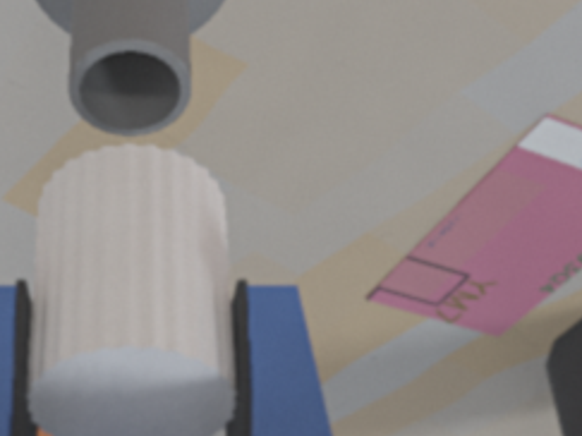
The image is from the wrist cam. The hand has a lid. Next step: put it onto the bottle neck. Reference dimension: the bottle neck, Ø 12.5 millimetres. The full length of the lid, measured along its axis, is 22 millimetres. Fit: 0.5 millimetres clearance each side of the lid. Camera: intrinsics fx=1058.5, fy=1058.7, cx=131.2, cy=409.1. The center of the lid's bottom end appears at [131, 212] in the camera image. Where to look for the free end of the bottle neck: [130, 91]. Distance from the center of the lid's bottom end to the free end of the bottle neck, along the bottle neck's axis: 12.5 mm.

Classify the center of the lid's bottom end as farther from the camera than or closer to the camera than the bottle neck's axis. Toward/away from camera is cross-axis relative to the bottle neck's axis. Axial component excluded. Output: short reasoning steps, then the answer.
Leading end at [131, 212], bottle neck at [130, 91]
Gap along the axis ≈ 12.5 mm
Pushed straight on, it lands at [131, 121]
Its miss has a component of 29.7 px farther from the camera
Scale that way ≈ 7.51 px/mm
Offset = 29.7 / 7.51 = 4.0 mm
So: Farther
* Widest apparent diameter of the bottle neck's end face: 124 px
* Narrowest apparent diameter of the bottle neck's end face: 96 px
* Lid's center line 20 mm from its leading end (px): [131, 383]
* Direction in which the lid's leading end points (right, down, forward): [0.00, -0.85, 0.53]
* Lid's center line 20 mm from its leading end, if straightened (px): [131, 383]
